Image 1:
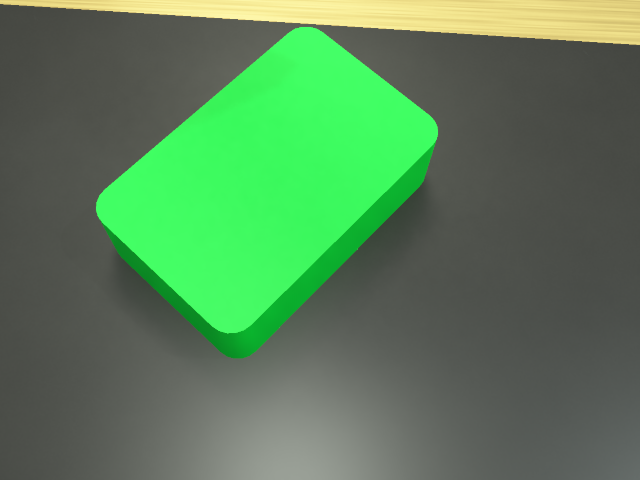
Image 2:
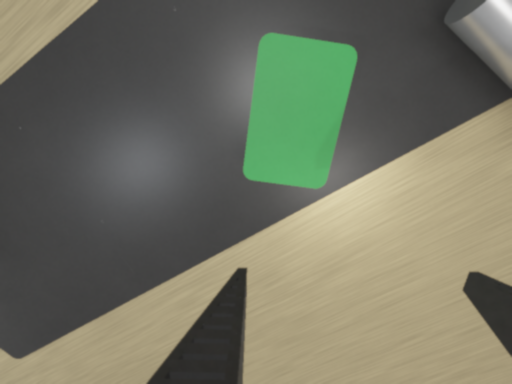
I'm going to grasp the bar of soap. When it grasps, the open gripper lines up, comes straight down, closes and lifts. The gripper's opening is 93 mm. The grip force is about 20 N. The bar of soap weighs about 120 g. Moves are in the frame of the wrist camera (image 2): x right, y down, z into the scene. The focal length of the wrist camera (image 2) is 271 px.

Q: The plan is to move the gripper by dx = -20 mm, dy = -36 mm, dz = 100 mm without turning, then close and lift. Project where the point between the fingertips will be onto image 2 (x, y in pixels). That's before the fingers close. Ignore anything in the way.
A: (284, 193)

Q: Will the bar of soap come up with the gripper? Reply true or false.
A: false
